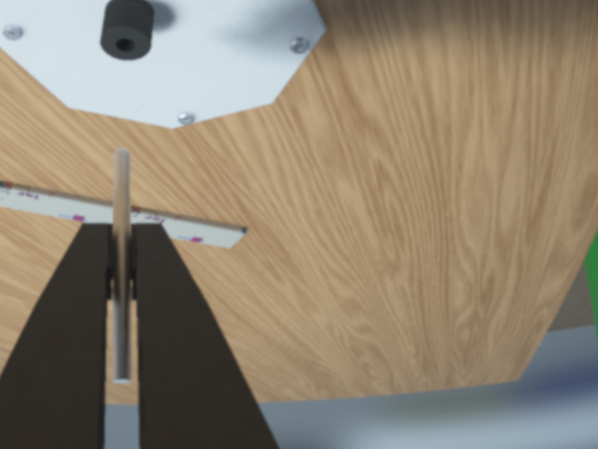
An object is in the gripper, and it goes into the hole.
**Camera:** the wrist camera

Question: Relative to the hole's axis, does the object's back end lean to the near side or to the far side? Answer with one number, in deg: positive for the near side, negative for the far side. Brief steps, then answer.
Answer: If it were straight, the object would be seen about 58° from end-on
It's seen about 58° from end-on
Its back end leans 58 - 58 = 0°
Answer: 0

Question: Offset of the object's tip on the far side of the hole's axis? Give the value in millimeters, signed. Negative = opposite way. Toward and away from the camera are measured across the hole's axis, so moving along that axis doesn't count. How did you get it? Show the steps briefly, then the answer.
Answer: Tip at [121, 149], hole at [125, 45]
Gap along the axis ≈ 33.5 mm
Pushed straight in, it lands at [132, 48]
Its miss has a component of 2.7 px to the far side
Scale that way ≈ 2.36 px/mm
Offset = 2.7 / 2.36 = 1.1 mm
Answer: 1.1

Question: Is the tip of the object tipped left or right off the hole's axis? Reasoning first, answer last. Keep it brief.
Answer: Tip at [121, 149]
50 mm back along its center line: [121, 348]
If it were straight, that would be at [101, 348]
The difference has a component of 20.7 px right
At about 4.66 px/mm, that's 20.7 / 4.66 = 4.4 mm
Its back end leans asin(4.4 / 50) = 5° that way, so its tip points left
Answer: Left

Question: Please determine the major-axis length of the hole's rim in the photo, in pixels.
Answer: 20 px

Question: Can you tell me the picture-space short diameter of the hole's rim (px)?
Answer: 13 px

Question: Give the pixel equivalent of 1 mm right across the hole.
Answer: 3.6

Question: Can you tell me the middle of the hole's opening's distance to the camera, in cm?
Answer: 16.9 cm
